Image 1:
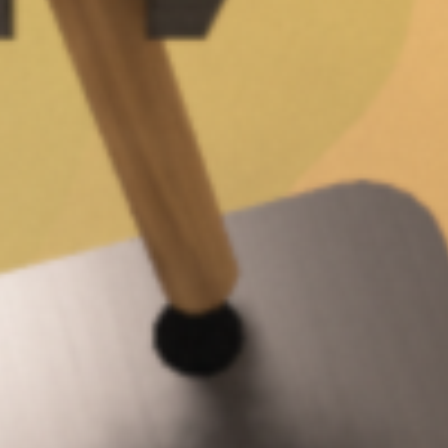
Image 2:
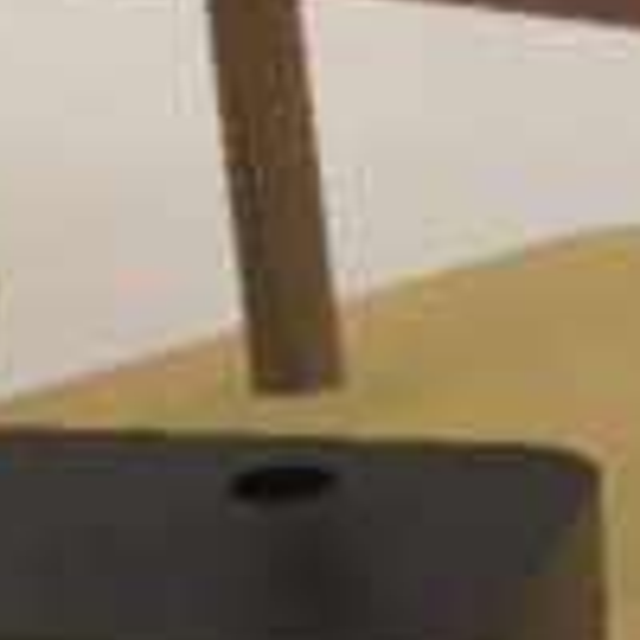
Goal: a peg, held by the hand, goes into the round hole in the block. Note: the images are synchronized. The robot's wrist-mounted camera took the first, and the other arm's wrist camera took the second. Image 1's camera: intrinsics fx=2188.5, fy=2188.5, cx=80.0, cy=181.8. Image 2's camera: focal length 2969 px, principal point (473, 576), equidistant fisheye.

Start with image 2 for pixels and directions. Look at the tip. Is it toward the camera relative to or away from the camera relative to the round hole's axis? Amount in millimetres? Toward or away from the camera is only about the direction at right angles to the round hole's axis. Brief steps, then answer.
Image 2: tip at (299, 389), round hole at (281, 483)
Image 1: tip at (198, 275), round hole at (198, 334)
Let g be the gap along the axis, d the offset away from image 2's camera, and s the offset to the right in image 2
s ≈ 2.0 mm
In image 2 it looks 7.4 mm out along the axis: 0.94 g + 0.34 d = 7.4
In image 1 it looks 5.4 mm out along the axis: 0.39 g + 0.81 d + 0.45 s = 5.4
Solving: g = 7.1 mm, d = 2.1 mm
Answer: 2.1 mm away
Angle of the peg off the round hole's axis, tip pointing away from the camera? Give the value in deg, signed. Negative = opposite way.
-10
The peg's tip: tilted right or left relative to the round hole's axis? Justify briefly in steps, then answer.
Tip at (299, 389)
20 mm back along its center line: (269, 144)
If it were straight, that would be at (281, 149)
The difference has a component of 11.2 px left
At about 12.6 px/mm, that's 11.2 / 12.6 = 0.9 mm
Its top leans asin(0.9 / 20) = 3° that way, so its tip points right
Answer: Right
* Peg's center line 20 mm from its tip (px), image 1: (155, 156)
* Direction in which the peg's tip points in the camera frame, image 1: [0.23, 0.55, 0.81]
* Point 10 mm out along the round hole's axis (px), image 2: (272, 365)
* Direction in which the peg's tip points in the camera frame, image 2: [0.11, 0.97, 0.20]
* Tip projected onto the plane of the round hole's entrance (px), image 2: (305, 472)
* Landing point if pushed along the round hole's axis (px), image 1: (202, 306)
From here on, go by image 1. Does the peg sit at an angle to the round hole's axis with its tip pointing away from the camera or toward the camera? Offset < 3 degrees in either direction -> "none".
Toward
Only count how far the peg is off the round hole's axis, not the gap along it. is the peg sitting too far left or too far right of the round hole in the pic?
too far right
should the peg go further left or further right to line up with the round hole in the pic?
further left
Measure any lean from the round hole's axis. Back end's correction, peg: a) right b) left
a
